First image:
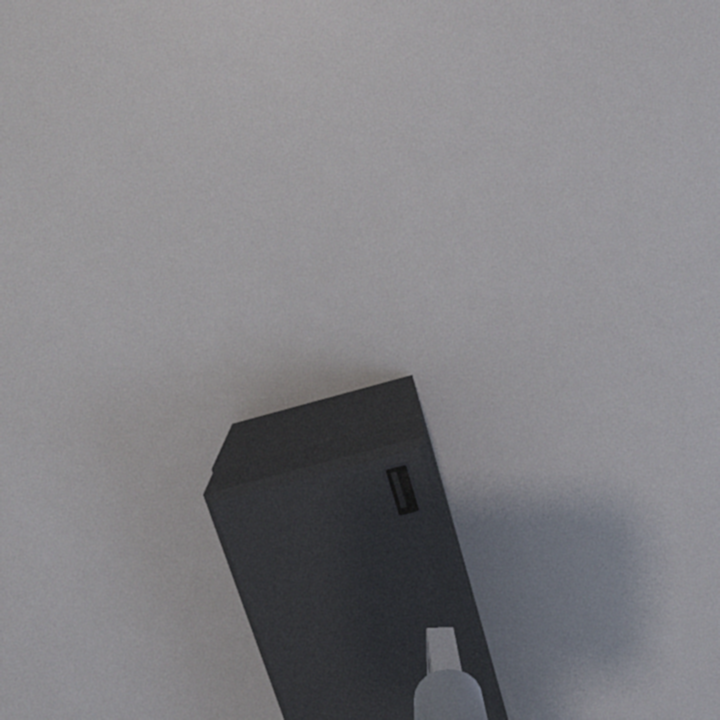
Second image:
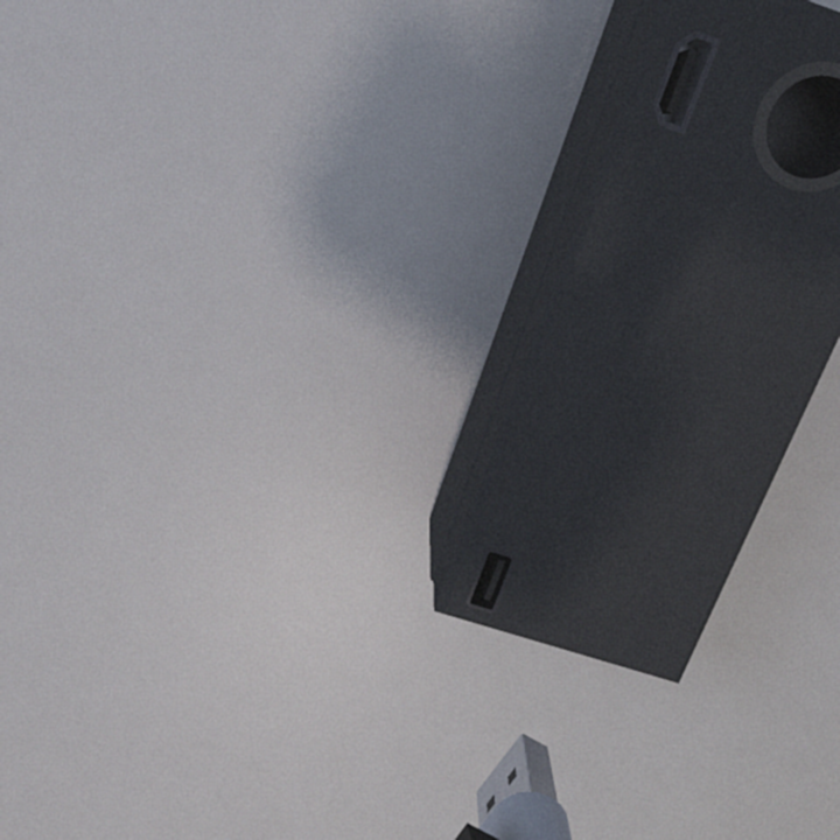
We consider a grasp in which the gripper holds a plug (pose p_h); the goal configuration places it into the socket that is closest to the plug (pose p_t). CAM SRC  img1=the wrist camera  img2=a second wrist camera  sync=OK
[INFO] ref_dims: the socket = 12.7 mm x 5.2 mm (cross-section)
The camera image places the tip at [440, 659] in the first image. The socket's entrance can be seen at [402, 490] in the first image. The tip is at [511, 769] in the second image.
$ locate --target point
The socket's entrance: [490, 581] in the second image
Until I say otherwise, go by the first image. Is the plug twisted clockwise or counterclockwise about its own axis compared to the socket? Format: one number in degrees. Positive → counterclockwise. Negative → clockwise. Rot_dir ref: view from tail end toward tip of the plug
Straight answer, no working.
-13.6
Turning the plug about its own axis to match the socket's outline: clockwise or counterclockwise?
Counterclockwise
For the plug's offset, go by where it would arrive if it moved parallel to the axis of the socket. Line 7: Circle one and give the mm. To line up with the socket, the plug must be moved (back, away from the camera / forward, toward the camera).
Forward, toward the camera, 1.8 mm
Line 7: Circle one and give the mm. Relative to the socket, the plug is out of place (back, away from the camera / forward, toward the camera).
Back, away from the camera, 1.8 mm
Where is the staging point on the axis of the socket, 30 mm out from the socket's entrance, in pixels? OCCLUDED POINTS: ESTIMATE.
[410, 552]
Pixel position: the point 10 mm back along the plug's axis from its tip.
[446, 699]
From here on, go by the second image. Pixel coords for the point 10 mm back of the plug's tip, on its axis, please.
[518, 820]
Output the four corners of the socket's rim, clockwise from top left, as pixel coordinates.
[489, 551], [512, 558], [492, 610], [469, 603]
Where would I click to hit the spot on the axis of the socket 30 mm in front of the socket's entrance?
[503, 659]
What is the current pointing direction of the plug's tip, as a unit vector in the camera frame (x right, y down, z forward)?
[0.01, -0.30, 0.96]
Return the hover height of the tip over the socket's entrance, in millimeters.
62.9 mm
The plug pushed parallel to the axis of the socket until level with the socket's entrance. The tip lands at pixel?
[483, 569]
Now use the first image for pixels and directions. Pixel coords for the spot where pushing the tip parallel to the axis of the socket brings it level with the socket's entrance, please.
[414, 495]
